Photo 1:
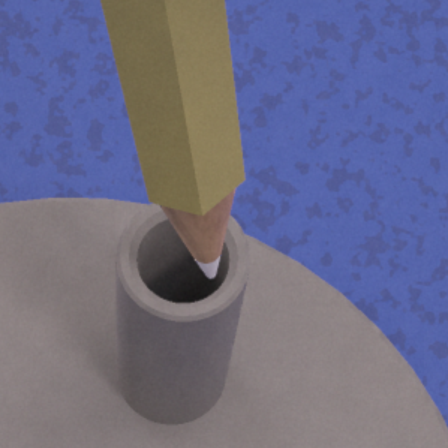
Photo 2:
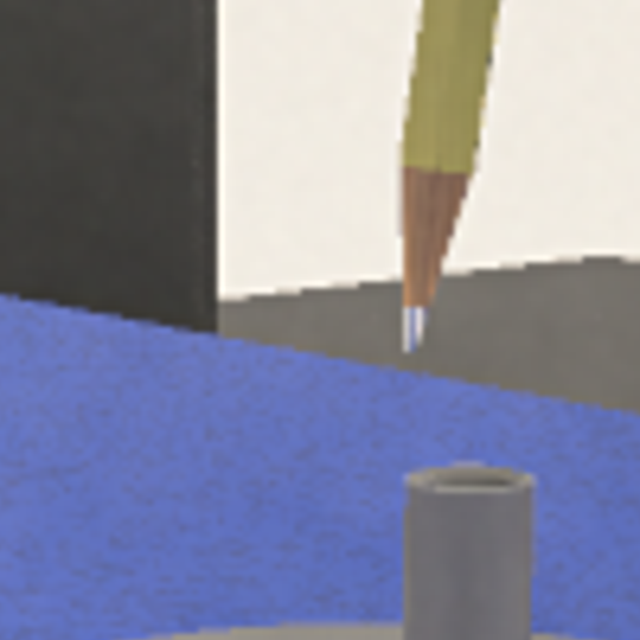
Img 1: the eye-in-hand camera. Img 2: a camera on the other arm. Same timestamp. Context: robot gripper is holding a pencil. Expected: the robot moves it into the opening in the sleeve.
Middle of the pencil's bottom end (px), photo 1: [210, 273]
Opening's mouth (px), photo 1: [183, 256]
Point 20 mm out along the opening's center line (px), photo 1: [194, 157]
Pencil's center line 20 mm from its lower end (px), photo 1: [189, 154]
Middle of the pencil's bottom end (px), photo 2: [409, 352]
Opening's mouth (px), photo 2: [469, 476]
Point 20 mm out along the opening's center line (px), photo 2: [473, 275]
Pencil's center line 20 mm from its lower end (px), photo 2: [439, 150]
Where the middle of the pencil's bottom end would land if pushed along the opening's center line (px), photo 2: [407, 469]
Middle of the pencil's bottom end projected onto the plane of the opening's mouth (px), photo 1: [203, 324]

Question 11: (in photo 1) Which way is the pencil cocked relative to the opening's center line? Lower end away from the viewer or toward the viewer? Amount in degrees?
2 degrees toward

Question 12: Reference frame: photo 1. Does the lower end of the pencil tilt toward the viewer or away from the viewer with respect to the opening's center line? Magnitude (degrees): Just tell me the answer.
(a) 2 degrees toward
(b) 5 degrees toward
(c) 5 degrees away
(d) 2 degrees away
a

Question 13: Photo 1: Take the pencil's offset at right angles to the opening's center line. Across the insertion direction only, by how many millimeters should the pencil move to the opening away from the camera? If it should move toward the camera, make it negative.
+6.6 mm

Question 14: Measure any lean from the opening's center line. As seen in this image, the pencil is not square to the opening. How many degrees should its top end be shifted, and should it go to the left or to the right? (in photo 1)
8 degrees, to the right

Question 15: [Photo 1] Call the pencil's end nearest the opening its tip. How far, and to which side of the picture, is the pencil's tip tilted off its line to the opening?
8° to the right

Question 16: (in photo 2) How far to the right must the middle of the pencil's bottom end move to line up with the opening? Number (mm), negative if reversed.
6.2

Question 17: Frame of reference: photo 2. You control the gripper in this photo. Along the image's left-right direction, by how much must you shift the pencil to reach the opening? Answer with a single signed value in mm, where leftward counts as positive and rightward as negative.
-6.2 mm

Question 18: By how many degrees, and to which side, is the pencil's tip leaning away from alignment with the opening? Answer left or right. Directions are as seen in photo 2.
8 degrees, left

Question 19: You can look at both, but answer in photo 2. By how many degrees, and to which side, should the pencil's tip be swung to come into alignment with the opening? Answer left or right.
8 degrees, right
